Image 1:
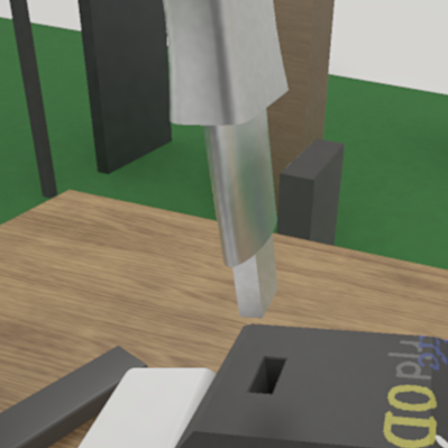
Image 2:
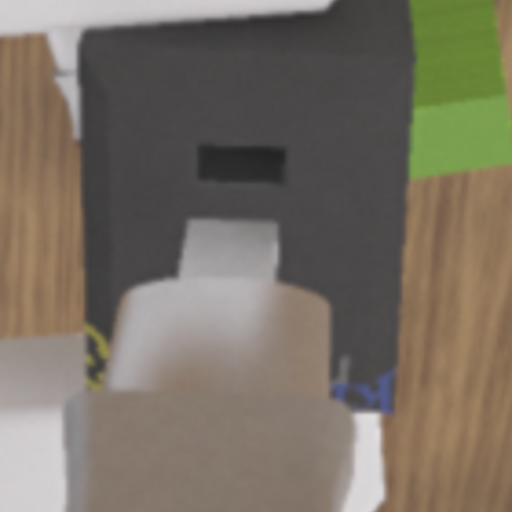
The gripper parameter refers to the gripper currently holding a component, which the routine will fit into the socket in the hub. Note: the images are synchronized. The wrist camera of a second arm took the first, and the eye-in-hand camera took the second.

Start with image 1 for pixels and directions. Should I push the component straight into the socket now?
Yes. It's lined up and straight, so slide it straight in.

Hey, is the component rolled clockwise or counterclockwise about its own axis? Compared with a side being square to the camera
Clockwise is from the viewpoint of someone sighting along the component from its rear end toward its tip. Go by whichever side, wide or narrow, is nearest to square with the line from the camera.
clockwise
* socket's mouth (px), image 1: (268, 374)
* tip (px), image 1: (259, 303)
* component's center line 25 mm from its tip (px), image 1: (231, 70)
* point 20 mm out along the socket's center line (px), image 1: (250, 221)
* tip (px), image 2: (233, 237)
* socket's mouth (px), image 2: (241, 165)
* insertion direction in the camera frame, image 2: [0.02, -0.42, 0.91]
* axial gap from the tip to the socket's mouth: 10.1 mm
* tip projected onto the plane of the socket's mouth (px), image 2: (241, 165)
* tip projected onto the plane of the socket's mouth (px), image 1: (268, 374)
